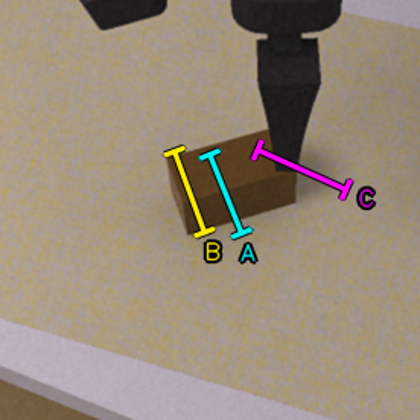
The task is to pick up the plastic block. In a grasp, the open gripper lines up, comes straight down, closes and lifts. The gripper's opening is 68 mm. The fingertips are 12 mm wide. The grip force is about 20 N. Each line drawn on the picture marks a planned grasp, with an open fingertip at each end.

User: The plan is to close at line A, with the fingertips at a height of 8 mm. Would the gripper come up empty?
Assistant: No
